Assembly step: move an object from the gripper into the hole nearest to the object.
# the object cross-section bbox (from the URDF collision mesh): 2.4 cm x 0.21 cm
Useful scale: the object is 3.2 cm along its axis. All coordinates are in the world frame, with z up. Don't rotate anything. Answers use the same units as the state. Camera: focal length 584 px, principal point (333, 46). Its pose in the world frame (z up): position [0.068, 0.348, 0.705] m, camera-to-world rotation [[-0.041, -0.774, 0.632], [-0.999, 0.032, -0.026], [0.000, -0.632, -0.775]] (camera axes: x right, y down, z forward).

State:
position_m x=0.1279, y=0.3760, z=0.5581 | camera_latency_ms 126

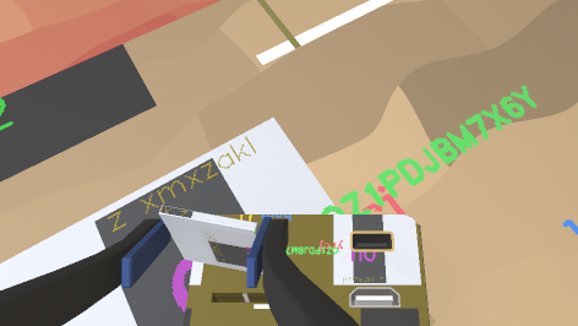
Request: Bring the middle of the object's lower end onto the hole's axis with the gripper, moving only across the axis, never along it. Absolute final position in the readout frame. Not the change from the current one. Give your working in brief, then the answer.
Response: Now at x=0.1279, y=0.3760, z=0.5581
Move by x=-0.0033, y=-0.0052, z=0.0000
x: 0.1279 - 0.0033 = 0.1246
y: 0.3760 - 0.0052 = 0.3708
z: 0.5581 + 0.0000 = 0.5581
=> x=0.1246, y=0.3708, z=0.5581
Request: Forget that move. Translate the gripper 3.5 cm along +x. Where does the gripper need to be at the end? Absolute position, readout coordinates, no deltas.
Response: x=0.1629, y=0.3760, z=0.5581
